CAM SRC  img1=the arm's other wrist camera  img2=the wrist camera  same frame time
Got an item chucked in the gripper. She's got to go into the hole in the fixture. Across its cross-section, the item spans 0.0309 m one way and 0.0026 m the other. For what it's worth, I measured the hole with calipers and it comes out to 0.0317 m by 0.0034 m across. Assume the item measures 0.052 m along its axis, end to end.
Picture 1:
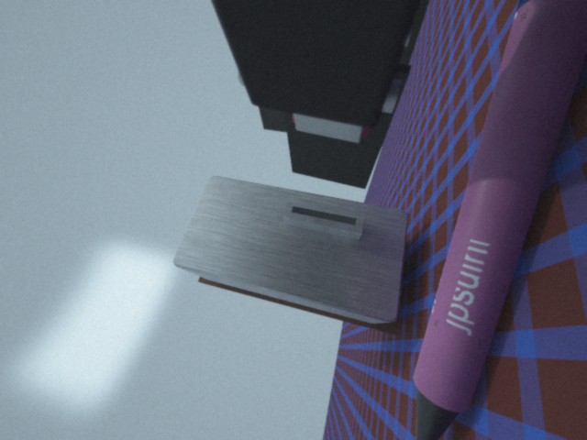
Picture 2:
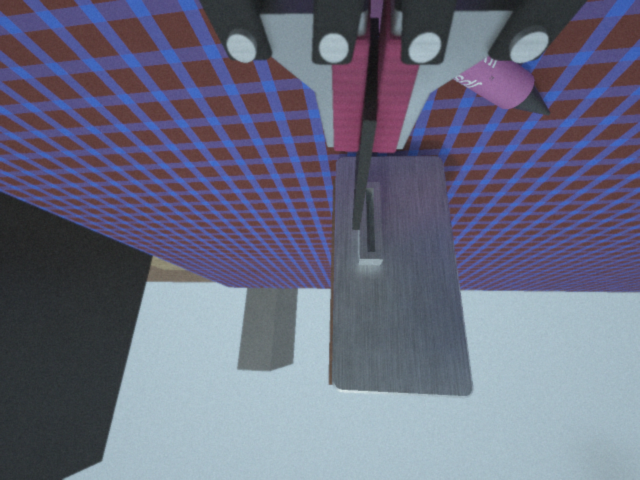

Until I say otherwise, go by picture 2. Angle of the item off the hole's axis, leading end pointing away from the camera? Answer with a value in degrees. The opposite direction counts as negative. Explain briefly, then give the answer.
If it were straight, the item would be seen about 30° from end-on
It's seen about 31° from end-on
Its back end leans 31 - 30 = 1° away from the camera, so its leading end points towards the camera
Answer: -1
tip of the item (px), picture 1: [328, 178]
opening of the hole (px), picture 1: [323, 215]
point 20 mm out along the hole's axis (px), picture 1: [324, 196]
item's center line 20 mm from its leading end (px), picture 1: [331, 147]
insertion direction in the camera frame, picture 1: [0.10, 0.38, 0.92]
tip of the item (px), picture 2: [357, 192]
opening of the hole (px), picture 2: [370, 218]
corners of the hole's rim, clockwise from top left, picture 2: [365, 187], [373, 187], [375, 251], [367, 251]
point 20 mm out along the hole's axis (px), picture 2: [375, 197]
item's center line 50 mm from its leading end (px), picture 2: [371, 71]
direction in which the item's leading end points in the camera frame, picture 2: [0.07, 0.37, 0.93]
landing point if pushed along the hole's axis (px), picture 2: [354, 217]
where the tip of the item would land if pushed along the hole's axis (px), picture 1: [327, 202]
